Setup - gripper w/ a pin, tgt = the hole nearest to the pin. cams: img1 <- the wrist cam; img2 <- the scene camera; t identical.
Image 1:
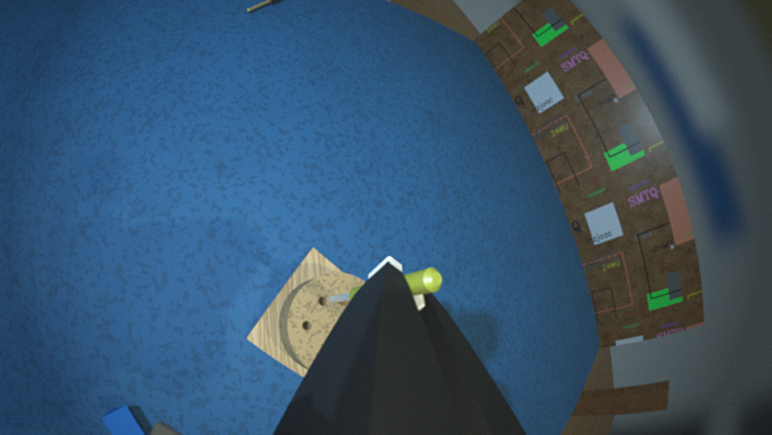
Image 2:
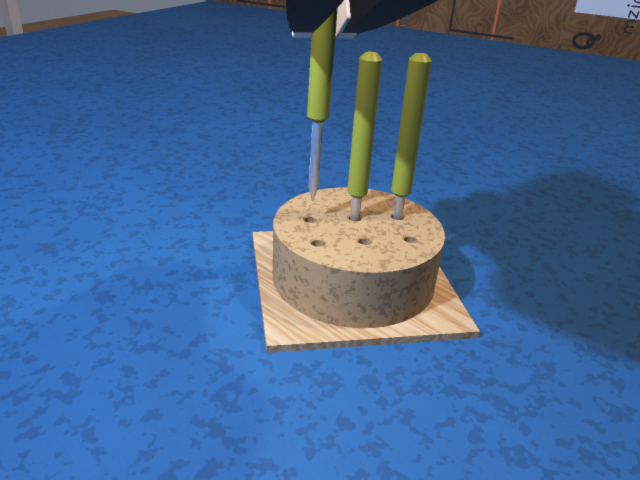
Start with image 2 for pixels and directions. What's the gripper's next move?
It's lined up and straight, so guide it straight in.
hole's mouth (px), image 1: [323, 301]
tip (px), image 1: [328, 300]
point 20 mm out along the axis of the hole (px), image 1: [334, 299]
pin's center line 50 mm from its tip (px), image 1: [368, 293]
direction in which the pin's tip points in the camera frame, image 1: [-0.56, 0.32, 0.77]
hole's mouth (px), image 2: [310, 218]
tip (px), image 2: [312, 200]
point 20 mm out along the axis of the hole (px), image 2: [313, 177]
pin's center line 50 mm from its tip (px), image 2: [320, 86]
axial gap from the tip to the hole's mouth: 9 mm
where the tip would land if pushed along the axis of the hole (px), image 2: [311, 218]
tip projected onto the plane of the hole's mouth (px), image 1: [323, 301]
